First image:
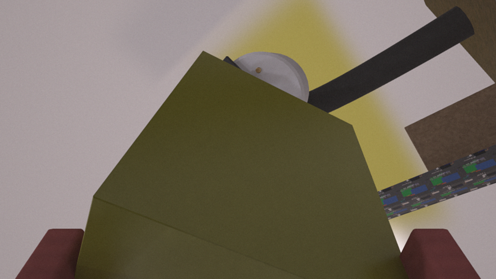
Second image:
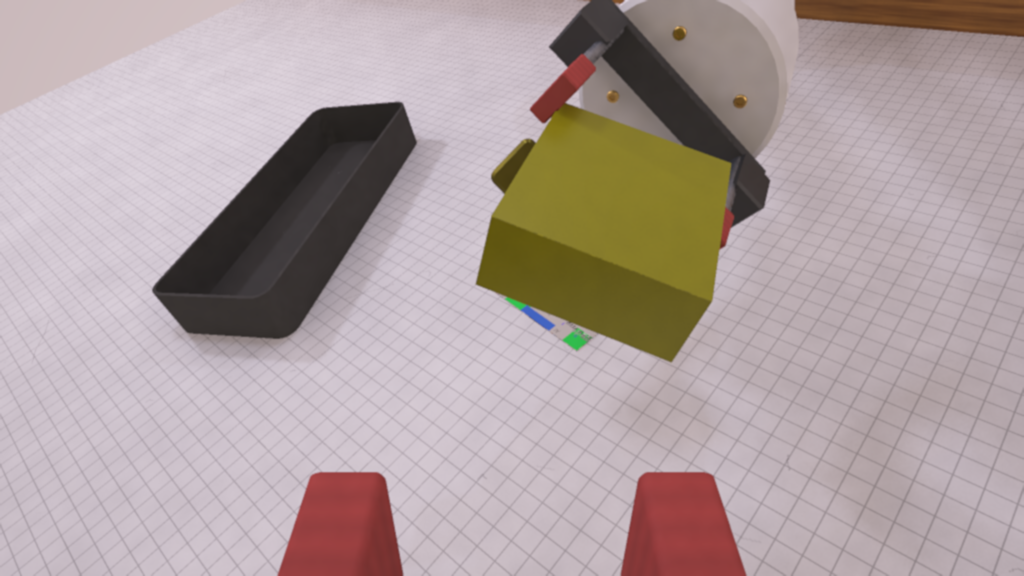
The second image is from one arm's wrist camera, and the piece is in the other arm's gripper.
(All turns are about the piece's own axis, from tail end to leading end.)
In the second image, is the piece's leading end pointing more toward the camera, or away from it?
toward
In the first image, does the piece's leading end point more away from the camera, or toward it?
away
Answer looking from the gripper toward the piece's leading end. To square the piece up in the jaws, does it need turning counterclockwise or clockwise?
counterclockwise
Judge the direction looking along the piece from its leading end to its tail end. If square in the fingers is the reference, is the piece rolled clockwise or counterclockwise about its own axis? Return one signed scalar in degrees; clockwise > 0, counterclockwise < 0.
-26
